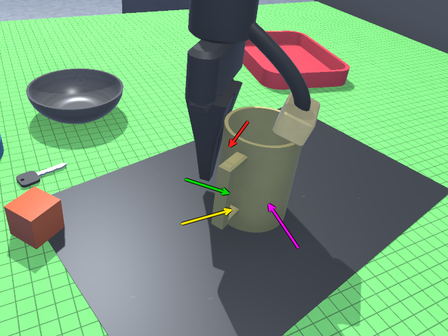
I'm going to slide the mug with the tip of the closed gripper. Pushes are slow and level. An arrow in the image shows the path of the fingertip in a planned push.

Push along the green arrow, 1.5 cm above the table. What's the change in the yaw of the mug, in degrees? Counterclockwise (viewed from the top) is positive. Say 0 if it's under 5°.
0

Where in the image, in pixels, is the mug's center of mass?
(252, 176)

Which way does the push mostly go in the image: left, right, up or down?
right
